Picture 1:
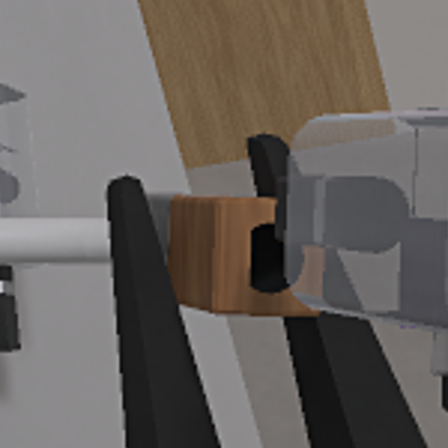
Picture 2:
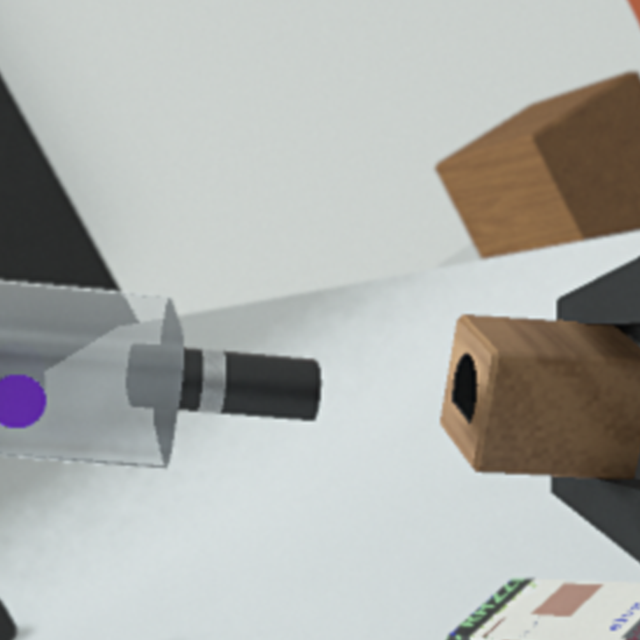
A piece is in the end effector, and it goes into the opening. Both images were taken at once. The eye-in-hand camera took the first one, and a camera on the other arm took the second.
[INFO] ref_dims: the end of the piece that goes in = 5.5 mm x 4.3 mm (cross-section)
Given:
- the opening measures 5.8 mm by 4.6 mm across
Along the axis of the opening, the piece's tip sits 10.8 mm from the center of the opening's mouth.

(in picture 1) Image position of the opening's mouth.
x=270, y=258
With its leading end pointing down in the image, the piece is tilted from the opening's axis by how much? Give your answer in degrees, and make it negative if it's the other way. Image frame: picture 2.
2
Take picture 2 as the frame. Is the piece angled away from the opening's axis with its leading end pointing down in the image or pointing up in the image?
down
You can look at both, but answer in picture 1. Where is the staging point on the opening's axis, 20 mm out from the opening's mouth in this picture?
x=367, y=273
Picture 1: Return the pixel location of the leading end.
x=292, y=209
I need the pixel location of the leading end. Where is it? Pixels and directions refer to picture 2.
x=313, y=393
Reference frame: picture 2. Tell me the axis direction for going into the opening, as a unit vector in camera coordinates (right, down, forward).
[0.99, 0.06, 0.14]
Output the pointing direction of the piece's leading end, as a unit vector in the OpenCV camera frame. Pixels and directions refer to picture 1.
[-0.25, 0.00, 0.97]
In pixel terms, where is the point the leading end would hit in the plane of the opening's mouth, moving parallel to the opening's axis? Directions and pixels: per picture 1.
x=245, y=205
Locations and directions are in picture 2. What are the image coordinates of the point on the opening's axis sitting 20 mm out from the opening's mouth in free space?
x=211, y=376
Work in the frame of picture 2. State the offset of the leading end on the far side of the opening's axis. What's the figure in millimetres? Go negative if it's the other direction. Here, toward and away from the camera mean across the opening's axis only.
5.0
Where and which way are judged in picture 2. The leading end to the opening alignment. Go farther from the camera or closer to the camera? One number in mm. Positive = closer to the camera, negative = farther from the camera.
5.0
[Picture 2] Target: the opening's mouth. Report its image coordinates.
x=464, y=391
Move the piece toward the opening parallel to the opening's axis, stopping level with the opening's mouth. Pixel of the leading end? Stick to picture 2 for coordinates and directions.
x=443, y=400
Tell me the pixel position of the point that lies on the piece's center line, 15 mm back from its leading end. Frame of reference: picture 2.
x=128, y=377
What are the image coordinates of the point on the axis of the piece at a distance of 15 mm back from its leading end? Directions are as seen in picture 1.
x=376, y=215
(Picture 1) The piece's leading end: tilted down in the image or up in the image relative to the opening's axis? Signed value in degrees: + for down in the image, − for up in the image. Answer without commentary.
0
